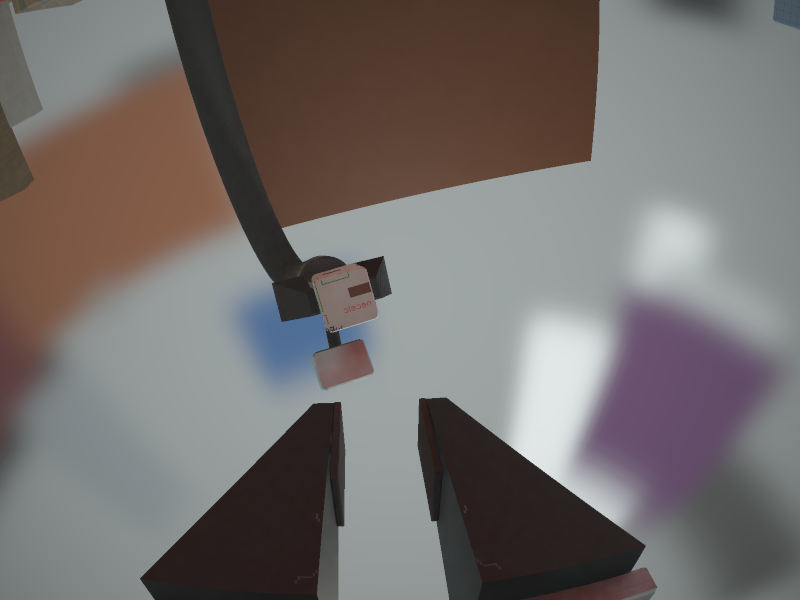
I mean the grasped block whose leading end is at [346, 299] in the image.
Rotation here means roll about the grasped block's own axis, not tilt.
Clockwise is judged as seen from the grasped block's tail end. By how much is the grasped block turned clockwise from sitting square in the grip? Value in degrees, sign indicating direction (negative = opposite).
3.0
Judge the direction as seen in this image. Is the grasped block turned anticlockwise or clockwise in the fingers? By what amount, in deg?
anticlockwise, 3.0 degrees
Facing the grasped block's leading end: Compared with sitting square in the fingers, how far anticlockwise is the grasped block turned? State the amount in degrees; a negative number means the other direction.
3.0
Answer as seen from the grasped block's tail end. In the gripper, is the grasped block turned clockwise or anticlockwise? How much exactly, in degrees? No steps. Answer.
clockwise, 3.0 degrees
